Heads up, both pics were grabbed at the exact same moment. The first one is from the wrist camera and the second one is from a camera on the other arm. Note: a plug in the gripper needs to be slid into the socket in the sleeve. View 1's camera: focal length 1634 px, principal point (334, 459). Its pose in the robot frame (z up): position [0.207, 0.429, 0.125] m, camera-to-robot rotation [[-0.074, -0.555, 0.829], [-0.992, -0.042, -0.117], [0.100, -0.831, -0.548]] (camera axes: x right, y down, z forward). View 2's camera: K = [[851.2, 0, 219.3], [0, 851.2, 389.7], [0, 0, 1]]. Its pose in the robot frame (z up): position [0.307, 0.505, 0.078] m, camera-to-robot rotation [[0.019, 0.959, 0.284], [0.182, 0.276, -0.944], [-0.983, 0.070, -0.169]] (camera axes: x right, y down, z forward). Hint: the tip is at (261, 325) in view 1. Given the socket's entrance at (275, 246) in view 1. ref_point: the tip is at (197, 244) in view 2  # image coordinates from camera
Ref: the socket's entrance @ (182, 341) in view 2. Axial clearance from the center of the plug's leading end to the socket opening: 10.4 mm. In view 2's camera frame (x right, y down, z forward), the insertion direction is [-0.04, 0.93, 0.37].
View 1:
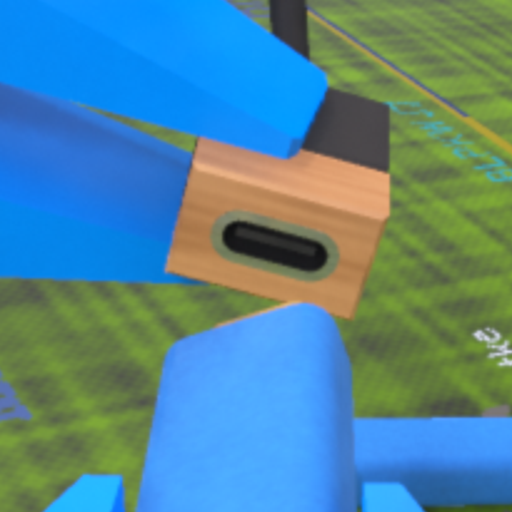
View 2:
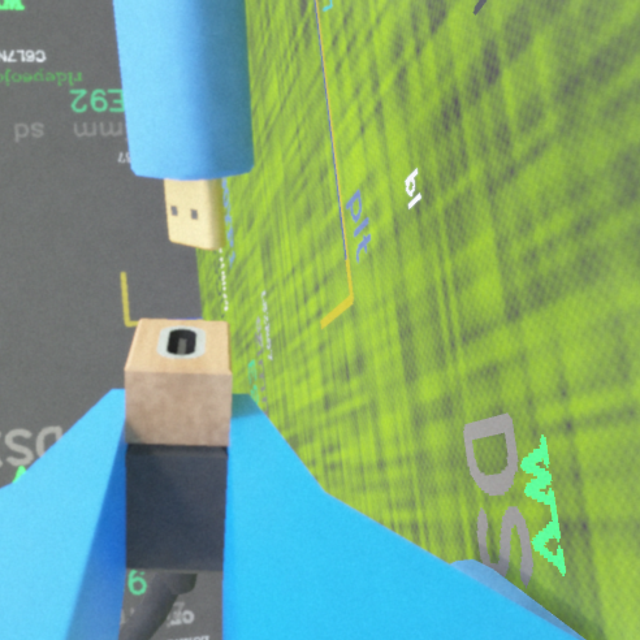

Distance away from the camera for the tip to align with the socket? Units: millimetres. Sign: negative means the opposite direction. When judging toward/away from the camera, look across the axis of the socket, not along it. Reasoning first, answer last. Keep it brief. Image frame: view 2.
View 2: tip at (197, 244), socket at (182, 341)
View 1: tip at (261, 325), socket at (275, 246)
Let g be the gap along the axis, d the offset away from view 2's camera, and s the offset to the right in view 2
s ≈ 1.4 mm
In view 2 it looks 9.8 mm out along the axis: 0.95 g + 0.32 d = 9.8
In view 1 it looks -0.3 mm across the axis (right is positive): 0.99 d - 0.12 s = -0.3
Solving: g = 10.4 mm, d = -0.1 mm
Answer: 0.1
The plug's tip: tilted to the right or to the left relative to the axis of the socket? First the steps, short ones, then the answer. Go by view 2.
Tip at (197, 244)
20 mm back along its center line: (179, 27)
If it were straight, that would be at (203, 26)
The difference has a component of 23.6 px to the left
At about 10.95 px/mm, that's 23.6 / 10.95 = 2.2 mm
Its back end leans asin(2.2 / 20) = 6° that way, so its tip points to the right
Answer: Right
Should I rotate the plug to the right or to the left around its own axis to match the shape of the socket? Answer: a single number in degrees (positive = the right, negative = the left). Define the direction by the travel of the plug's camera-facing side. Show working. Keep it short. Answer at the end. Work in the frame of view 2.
Across its tip, its midline runs from (187, 246) to (207, 241)
Matched to the socket, that would run from (185, 244) to (210, 243)
So it's rolled about 35° to the right
Answer: -35
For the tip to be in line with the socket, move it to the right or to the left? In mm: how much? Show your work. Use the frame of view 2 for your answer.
Tip at (197, 244), socket at (182, 341)
Gap along the axis ≈ 10.4 mm
Pushed straight in, it lands at (195, 342)
Its miss has a component of 13.0 px to the right
Scale that way ≈ 9.57 px/mm
Offset = 13.0 / 9.57 = 1.4 mm
Answer: 1.4 mm left
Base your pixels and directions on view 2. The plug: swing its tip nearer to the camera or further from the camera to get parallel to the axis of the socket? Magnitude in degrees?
1° further
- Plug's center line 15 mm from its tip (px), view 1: (254, 417)
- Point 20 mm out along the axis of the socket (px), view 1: (258, 378)
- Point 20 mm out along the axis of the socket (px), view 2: (186, 144)
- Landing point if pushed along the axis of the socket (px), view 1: (269, 260)
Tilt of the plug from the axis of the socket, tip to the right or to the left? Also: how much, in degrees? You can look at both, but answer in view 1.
1° left
